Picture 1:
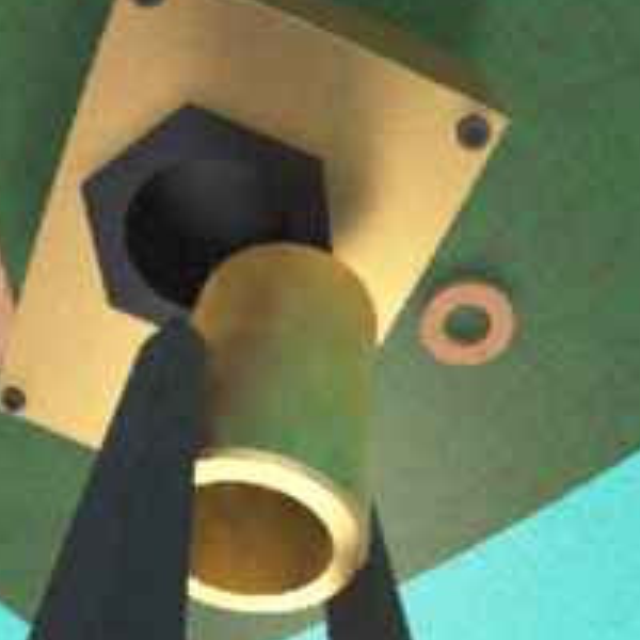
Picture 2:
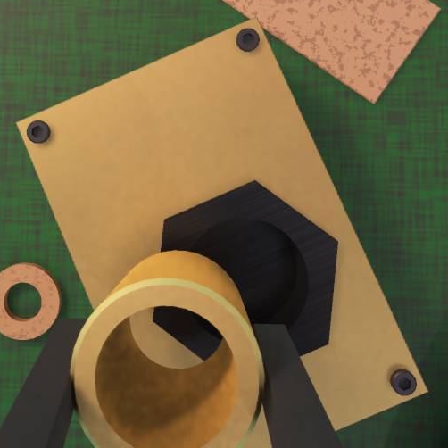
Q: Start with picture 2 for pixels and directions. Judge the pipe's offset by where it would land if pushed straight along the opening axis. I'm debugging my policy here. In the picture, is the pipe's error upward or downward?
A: Downward

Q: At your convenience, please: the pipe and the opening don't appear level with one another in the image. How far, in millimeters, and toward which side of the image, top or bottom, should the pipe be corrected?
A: Toward the top, 6.4 mm

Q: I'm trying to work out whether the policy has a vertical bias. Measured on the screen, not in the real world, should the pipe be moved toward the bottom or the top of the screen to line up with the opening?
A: Top

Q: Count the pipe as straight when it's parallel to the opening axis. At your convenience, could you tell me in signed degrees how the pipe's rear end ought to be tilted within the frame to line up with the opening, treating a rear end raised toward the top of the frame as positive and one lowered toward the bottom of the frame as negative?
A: -3°

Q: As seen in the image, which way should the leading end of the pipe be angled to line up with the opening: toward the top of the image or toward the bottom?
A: top

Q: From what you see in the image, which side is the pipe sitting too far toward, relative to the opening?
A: The left

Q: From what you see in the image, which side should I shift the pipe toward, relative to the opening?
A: The right

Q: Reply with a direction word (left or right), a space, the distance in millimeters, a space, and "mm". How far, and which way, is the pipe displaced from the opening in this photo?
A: left 18.5 mm
